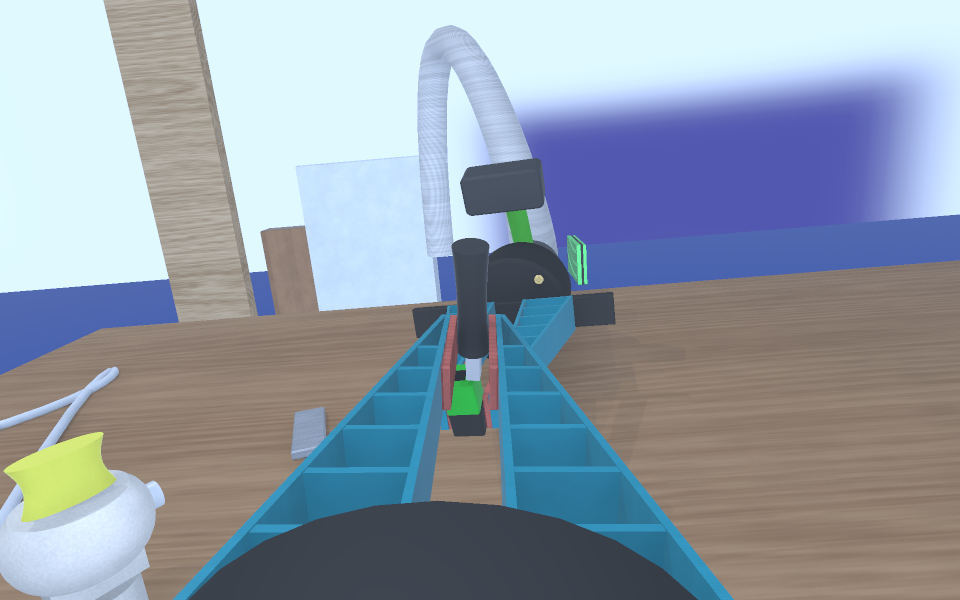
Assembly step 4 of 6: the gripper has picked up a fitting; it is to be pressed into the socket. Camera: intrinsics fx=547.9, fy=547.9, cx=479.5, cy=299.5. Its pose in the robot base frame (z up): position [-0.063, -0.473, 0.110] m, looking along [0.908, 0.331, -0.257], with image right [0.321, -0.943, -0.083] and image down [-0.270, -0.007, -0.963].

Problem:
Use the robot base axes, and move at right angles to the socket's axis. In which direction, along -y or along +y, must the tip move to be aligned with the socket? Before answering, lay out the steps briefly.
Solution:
Move right ≈ -4.8 mm, along [0.43, -0.89, 0.15]
Move farther from the camera ≈ 3.1 mm, along [0.84, 0.46, 0.29]
y: -4.8 × -0.89 + 3.1 × 0.46 = 5.7 mm
Final answer: +y
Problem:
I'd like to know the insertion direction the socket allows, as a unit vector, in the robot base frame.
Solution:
[0.32, 0.00, -0.95]
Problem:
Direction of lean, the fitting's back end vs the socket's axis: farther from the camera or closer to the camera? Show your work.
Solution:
Tip at [473, 376]
30 mm back along its center line: [471, 300]
If it were straight, that would be at [454, 300]
The difference has a component of 3.3 px closer to the camera
At about 1.8 px/mm, that's 3.3 / 1.8 = 1.8 mm
Its back end leans asin(1.8 / 30) = 3° that way, so its tip points farther from the camera
Final answer: Closer
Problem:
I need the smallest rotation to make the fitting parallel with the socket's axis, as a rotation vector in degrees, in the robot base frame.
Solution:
[-9, -1, -3]
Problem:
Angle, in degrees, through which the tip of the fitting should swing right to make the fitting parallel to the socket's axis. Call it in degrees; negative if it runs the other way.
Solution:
9
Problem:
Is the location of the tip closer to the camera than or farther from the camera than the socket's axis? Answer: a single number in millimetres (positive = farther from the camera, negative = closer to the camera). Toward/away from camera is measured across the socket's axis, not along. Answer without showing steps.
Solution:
-3.1
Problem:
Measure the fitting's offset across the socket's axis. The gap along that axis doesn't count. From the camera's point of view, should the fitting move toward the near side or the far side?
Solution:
Toward the far side.
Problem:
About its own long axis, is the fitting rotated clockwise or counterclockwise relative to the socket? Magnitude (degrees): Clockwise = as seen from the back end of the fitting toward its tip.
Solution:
Unclear from this view: probably between 10° clockwise and 18° counterclockwise. A closer look or another angle would help.
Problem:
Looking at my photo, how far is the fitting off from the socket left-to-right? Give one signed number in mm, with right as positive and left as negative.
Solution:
+4.8 mm
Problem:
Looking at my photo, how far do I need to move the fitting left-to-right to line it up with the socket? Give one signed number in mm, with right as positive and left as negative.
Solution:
-4.8 mm
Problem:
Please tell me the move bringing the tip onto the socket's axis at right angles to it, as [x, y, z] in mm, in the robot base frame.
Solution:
[0.5, 5.7, 0.2]
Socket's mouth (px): [458, 375]
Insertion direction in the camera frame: [0.18, 0.82, 0.54]
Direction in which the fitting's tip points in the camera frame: [0.01, 0.82, 0.57]
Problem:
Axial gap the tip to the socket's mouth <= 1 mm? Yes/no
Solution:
Yes
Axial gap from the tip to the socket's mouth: 0.5 mm
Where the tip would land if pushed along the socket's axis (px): [474, 377]
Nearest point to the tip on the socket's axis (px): [458, 374]
